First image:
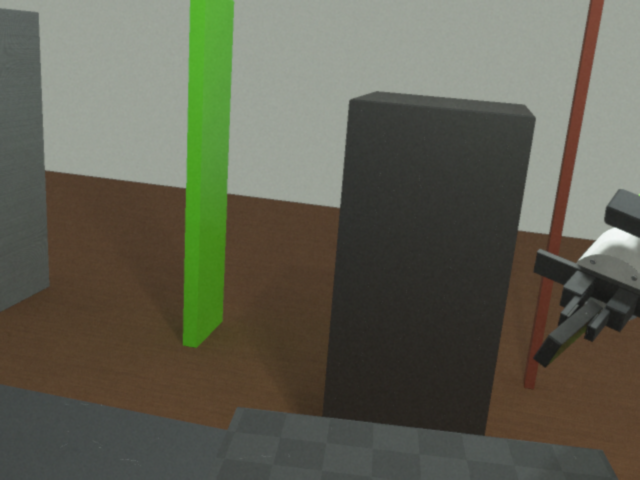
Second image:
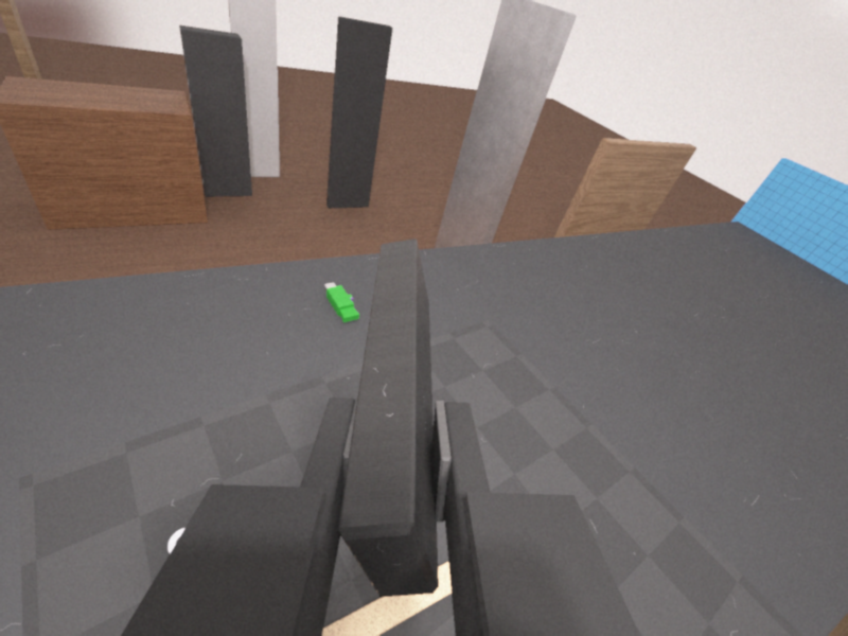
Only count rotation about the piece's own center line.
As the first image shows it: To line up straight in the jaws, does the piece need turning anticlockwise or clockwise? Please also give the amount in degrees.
anticlockwise, 13°

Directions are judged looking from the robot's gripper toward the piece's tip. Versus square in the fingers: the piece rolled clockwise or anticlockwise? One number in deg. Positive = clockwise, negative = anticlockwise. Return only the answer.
-13

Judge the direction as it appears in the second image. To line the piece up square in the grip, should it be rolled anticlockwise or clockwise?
clockwise
